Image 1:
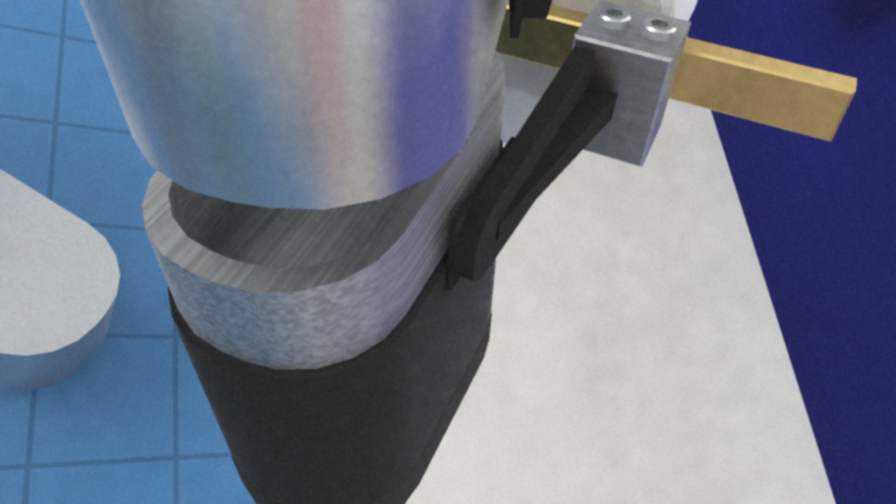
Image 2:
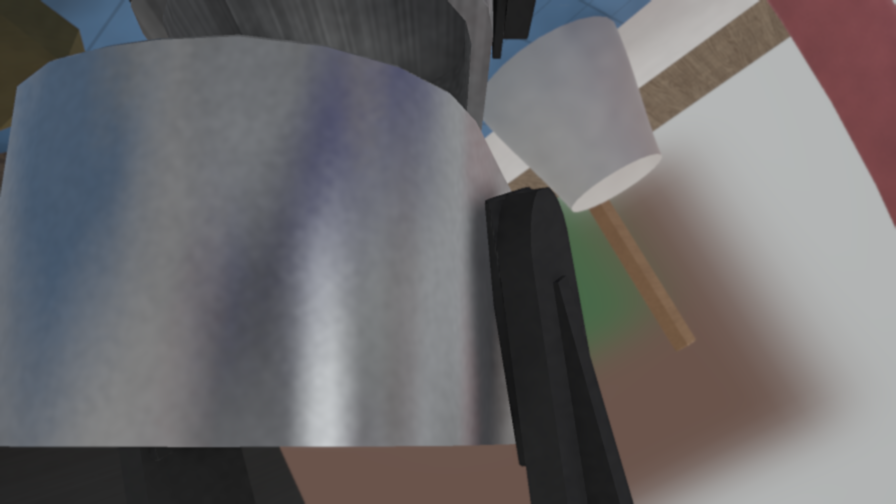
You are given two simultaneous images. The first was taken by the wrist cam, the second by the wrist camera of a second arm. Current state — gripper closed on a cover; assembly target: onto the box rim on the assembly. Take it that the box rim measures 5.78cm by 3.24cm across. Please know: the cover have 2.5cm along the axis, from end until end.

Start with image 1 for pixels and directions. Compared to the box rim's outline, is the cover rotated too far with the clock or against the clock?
against
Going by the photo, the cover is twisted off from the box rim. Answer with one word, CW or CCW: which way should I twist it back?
CW
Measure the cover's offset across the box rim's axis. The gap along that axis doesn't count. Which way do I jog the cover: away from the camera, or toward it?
toward
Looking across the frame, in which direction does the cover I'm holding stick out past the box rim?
To the right.
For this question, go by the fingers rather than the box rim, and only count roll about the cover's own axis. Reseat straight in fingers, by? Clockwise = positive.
-11°
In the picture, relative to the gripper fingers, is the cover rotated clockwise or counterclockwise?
It's rotated clockwise.
